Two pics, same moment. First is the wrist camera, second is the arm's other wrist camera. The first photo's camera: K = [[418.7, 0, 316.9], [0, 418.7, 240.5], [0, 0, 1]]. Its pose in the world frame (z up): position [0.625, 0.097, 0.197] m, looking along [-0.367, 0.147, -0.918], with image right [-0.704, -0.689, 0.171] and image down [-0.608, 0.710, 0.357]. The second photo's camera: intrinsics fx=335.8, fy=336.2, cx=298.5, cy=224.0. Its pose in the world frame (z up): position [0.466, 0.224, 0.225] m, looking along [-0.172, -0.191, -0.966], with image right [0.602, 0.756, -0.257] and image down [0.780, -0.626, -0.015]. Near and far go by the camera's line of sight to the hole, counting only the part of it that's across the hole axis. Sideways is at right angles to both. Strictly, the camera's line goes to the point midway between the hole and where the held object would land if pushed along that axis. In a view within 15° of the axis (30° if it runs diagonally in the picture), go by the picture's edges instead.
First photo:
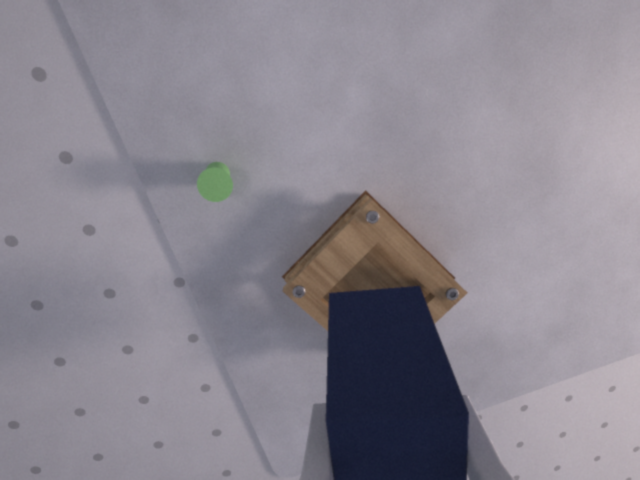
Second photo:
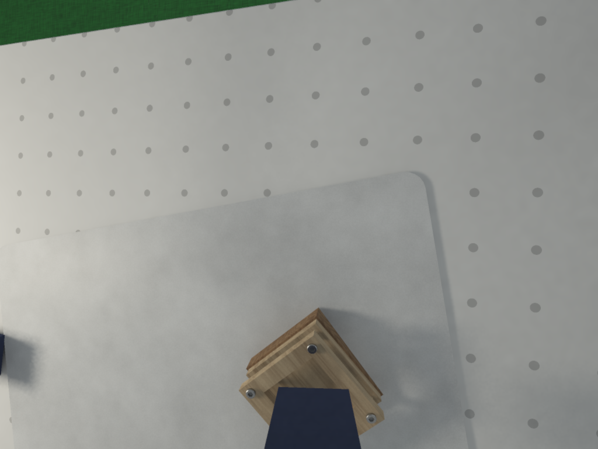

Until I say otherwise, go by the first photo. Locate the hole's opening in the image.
x=377, y=298
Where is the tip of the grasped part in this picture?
x=376, y=326
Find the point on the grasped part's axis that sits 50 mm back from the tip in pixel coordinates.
x=391, y=419
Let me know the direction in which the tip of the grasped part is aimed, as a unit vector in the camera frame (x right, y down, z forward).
[0.04, -0.39, 0.92]
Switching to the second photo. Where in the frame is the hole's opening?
x=308, y=399
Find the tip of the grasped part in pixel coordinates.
x=313, y=422
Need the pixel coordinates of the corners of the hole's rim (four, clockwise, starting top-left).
x=263, y=392, x=312, y=357, x=355, y=407, x=304, y=440
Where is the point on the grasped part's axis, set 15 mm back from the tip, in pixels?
x=312, y=441
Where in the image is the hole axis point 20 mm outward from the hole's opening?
x=305, y=424
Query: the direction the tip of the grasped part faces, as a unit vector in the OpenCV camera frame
[0.05, 0.02, 1.00]
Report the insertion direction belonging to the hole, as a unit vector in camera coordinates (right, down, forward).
[0.13, -0.15, 0.98]
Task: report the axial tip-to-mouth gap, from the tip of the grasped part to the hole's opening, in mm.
22.9 mm
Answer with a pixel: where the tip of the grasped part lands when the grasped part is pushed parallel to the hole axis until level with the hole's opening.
x=316, y=394
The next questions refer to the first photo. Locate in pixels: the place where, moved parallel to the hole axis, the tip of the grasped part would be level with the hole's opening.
x=368, y=306
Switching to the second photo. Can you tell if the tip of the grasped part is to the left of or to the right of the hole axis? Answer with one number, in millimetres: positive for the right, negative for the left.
+4.0
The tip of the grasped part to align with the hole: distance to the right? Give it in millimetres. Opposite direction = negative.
-4.0
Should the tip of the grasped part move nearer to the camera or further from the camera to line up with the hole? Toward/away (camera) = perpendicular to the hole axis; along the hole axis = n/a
Further
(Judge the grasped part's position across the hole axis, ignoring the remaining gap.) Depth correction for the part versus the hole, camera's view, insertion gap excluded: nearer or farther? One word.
farther
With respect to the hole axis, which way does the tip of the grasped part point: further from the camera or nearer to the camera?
Further
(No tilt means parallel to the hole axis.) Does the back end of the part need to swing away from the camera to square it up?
Yes
